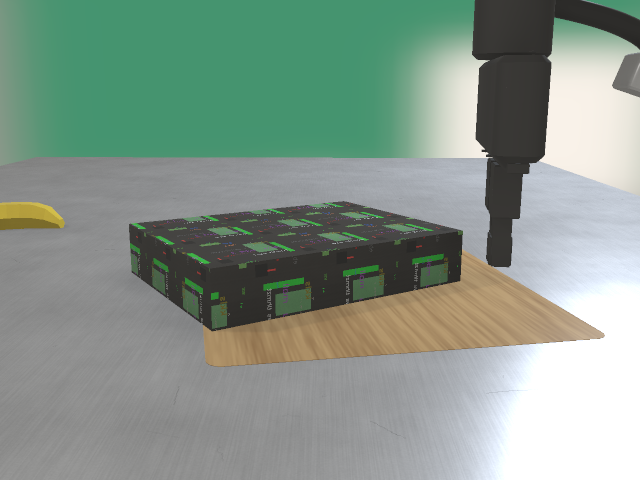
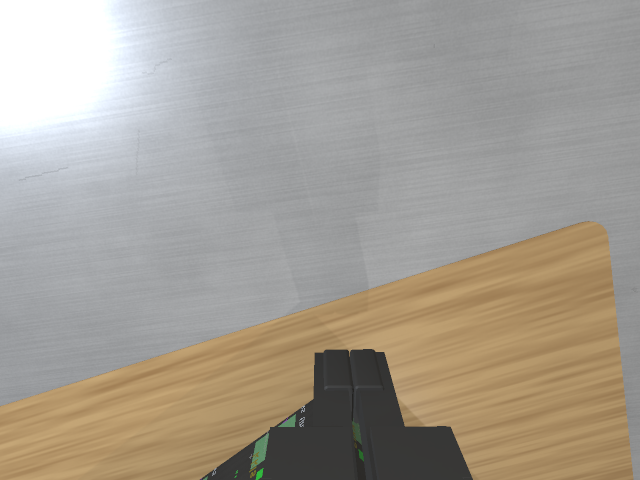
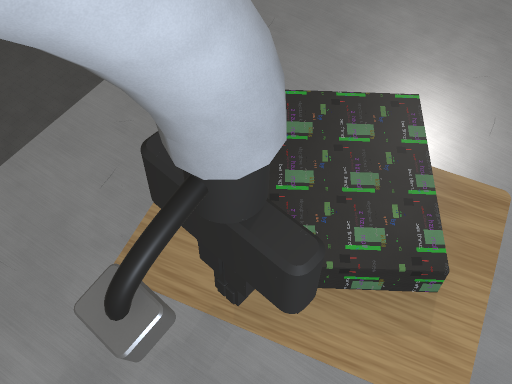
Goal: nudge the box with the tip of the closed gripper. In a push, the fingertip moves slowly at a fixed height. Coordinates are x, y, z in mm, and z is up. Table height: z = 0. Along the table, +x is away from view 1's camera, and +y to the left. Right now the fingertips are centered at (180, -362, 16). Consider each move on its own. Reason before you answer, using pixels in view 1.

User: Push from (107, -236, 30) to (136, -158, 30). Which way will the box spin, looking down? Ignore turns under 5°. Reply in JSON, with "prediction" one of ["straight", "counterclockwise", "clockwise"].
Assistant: Center of mass: (292, 252)
Path: (313, 272) to (186, 259)
Looking along the push, its line passes 83 mm left of the center of mass.
Pushing on the left turns it clockwise.
Answer: {"prediction": "clockwise"}

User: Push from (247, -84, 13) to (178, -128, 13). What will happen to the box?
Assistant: Center of mass: (292, 252)
Path: (119, 244) to (155, 267)
Looking along the push, its line passes 90 mm right of the center of mass.
Pushing on the right turns it counterclockwise.
Answer: It slides, and turns counterclockwise by about 20° (seen from above).
